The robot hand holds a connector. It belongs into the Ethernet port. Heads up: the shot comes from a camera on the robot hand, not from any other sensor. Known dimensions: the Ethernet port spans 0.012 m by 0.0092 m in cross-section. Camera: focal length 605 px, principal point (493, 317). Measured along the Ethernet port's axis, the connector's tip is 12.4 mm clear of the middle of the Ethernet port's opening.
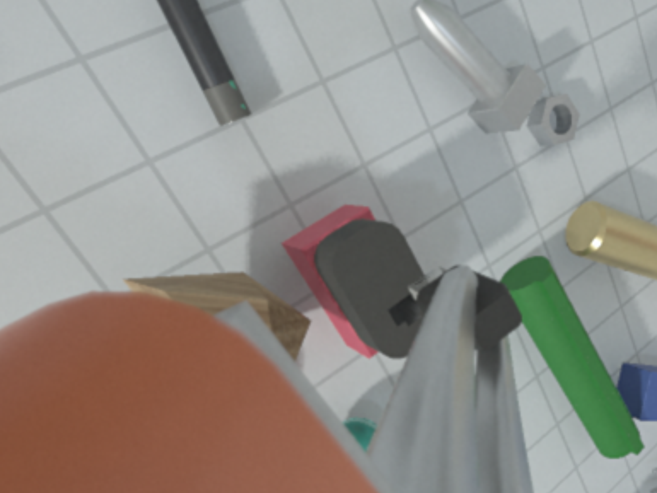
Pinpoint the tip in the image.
(428, 284)
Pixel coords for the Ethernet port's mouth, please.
(406, 308)
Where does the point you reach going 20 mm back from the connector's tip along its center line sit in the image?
(453, 298)
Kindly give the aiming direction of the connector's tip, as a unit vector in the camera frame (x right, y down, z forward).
[-0.45, -0.24, 0.86]
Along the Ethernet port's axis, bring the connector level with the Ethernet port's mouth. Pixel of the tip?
(409, 279)
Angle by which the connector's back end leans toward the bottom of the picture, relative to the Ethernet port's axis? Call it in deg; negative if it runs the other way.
5
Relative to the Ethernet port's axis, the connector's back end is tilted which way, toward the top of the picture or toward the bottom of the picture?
Down
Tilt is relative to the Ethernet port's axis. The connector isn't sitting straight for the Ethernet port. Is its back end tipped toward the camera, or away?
Toward
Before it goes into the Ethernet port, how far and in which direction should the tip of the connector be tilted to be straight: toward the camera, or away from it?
6° toward the camera
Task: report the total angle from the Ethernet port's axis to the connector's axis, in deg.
8
